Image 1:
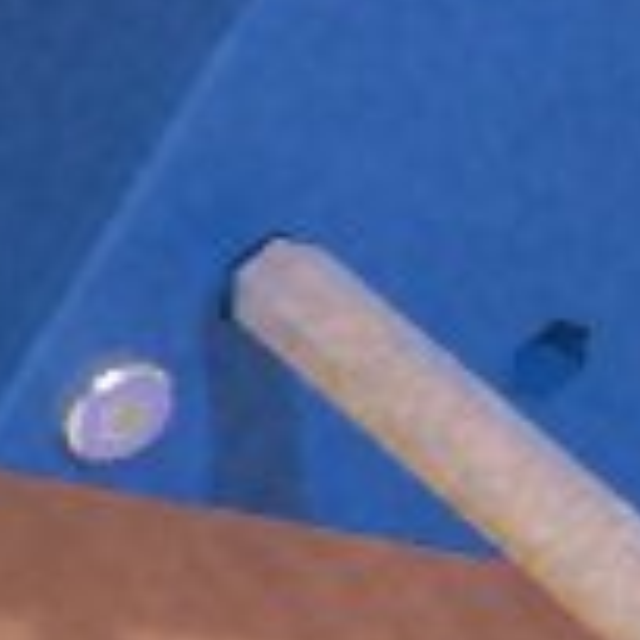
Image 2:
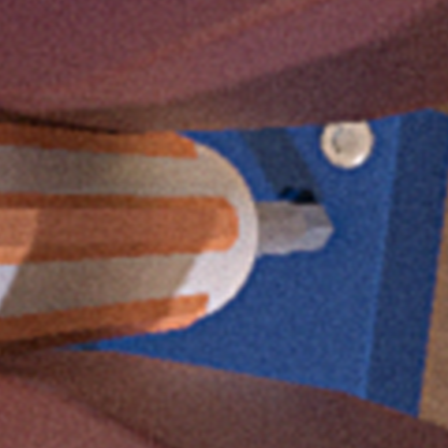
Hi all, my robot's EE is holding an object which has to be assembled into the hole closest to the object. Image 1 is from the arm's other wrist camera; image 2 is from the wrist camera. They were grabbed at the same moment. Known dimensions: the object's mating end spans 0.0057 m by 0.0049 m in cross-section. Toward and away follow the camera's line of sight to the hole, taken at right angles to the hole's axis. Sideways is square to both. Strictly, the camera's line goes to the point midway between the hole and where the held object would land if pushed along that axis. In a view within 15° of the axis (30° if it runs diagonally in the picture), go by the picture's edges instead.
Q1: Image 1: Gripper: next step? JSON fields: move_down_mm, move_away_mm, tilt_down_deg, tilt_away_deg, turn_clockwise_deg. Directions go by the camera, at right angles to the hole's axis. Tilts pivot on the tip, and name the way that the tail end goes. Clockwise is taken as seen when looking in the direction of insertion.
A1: {"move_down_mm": 0.2, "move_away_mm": 3.6, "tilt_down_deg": 1, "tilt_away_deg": 2, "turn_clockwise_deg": 4}
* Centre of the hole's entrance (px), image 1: [268, 280]
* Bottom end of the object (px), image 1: [273, 278]
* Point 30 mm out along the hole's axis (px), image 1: [621, 602]
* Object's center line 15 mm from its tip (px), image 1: [448, 428]
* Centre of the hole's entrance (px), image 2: [295, 211]
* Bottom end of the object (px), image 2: [310, 226]
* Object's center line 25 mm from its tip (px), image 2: [232, 228]
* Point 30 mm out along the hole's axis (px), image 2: [192, 201]
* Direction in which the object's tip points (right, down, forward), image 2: [0.46, 0.02, 0.89]
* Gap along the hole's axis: 3 mm
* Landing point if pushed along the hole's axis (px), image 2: [320, 227]
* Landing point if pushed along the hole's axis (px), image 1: [237, 245]

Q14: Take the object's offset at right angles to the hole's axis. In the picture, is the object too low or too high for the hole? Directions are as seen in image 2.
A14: It's too low in the picture.

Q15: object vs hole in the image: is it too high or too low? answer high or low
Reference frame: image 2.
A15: low
